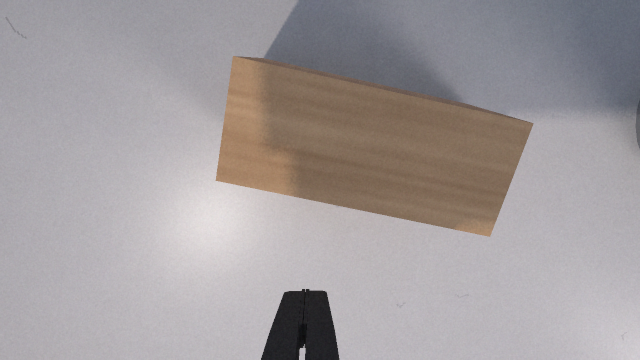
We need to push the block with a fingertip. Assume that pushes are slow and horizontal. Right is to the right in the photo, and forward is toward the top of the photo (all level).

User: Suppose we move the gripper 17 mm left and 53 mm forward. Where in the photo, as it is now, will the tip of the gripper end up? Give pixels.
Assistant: (235, 111)

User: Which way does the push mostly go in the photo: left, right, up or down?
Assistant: up

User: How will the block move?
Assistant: It slides, and turns clockwise by about 30° (seen from above).

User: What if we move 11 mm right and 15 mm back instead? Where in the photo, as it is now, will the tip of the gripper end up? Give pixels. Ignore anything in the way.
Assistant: (343, 342)
